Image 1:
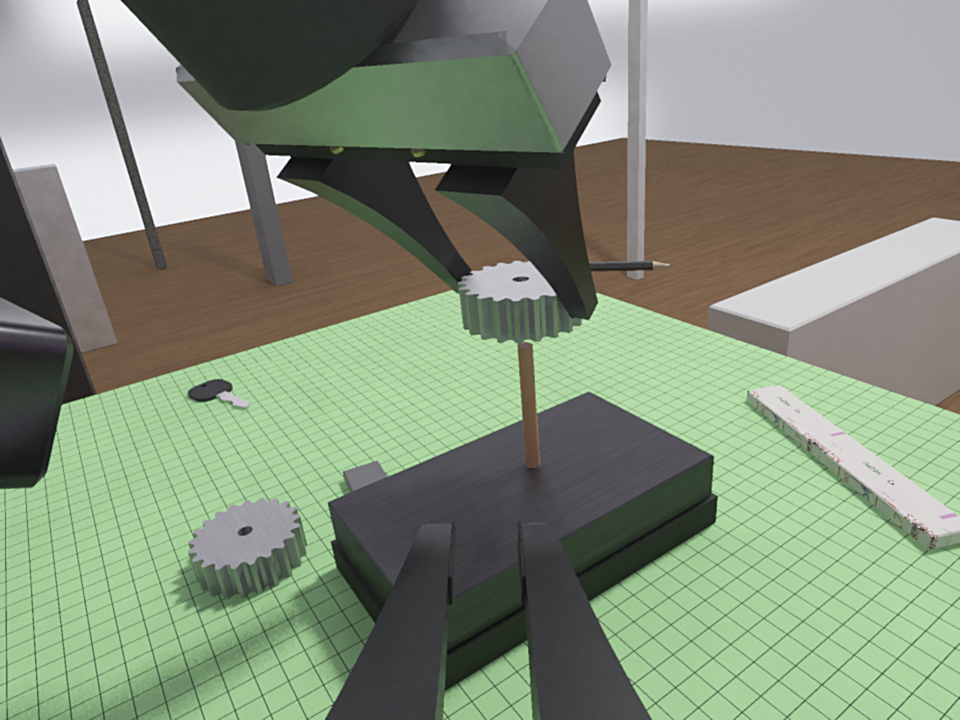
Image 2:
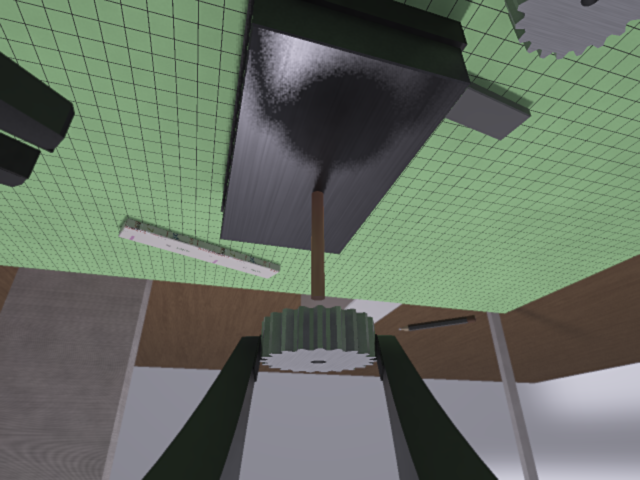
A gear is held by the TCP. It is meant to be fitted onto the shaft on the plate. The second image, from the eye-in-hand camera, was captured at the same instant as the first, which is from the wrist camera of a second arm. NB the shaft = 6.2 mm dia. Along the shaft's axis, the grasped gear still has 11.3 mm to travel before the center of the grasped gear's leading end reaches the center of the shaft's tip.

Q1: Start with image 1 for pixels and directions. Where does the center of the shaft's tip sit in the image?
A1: (525, 345)

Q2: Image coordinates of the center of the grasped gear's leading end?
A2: (523, 318)

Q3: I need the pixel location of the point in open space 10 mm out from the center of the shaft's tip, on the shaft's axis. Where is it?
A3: (523, 321)

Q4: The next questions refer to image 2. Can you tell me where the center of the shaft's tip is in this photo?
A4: (318, 298)

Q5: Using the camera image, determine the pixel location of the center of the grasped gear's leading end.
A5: (318, 323)

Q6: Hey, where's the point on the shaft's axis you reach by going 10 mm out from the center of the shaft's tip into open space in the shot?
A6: (318, 320)

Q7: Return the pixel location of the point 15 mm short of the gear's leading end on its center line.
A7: (318, 359)

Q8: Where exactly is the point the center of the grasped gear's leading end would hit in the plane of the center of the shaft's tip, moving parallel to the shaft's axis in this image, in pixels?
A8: (318, 298)

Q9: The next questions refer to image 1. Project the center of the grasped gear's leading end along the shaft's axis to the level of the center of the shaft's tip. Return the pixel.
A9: (525, 345)

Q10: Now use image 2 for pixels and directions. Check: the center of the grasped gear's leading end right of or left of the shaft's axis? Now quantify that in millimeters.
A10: 0.0 mm

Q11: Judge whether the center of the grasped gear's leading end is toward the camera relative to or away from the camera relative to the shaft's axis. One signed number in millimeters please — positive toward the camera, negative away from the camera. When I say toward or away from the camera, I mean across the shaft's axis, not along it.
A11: 0.0
